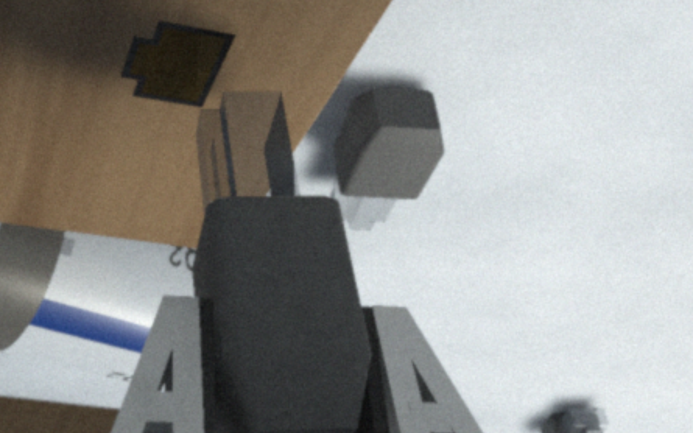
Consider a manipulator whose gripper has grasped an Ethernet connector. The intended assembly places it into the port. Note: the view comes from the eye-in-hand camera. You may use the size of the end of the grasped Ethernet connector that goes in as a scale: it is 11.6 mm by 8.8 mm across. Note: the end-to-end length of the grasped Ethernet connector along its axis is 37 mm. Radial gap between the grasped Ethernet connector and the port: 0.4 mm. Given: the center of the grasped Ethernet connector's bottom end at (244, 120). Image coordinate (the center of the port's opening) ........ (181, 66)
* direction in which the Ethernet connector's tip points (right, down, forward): [-0.06, -0.81, 0.59]
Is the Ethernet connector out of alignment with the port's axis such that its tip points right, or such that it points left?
left
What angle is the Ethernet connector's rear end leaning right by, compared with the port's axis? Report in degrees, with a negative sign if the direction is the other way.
4
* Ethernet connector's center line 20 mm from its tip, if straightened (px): (252, 275)
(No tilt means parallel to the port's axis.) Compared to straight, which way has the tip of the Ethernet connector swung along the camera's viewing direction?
Toward the camera
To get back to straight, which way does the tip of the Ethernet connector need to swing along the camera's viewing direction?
Away from the camera
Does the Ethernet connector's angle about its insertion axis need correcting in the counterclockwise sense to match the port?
No.
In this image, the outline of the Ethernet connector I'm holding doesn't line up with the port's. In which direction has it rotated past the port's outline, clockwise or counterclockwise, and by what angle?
Counterclockwise, 9°.
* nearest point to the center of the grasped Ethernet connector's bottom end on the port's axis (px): (181, 112)
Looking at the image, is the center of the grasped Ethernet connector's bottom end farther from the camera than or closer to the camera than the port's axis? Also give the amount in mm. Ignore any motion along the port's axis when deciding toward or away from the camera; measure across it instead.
1.8 mm farther
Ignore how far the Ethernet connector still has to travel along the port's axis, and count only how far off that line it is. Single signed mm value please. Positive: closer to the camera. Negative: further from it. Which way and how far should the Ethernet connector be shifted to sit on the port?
1.8
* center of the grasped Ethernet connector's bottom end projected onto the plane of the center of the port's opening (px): (241, 74)
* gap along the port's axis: 7.1 mm
